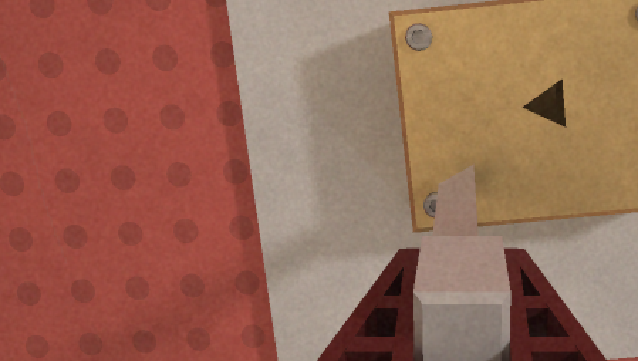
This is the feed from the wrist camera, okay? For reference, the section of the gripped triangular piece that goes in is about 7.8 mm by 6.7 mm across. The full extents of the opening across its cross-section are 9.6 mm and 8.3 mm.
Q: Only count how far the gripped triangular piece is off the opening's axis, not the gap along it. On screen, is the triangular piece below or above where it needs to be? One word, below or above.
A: below
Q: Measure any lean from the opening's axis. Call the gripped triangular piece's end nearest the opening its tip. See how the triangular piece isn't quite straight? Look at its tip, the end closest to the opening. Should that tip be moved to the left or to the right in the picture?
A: Right
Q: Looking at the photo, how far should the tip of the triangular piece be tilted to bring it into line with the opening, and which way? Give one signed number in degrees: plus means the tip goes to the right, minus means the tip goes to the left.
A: 2°
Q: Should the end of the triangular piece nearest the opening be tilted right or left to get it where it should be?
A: right
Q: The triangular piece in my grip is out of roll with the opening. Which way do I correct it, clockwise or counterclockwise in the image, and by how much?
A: Counterclockwise, by 6°.
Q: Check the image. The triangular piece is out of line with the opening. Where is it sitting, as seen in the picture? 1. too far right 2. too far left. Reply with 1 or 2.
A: 2
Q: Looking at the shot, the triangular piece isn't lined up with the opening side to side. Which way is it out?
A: Left
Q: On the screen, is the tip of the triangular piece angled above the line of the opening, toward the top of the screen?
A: Yes
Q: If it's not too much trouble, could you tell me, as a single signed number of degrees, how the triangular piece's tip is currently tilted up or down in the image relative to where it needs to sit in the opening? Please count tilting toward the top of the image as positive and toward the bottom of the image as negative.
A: +7°
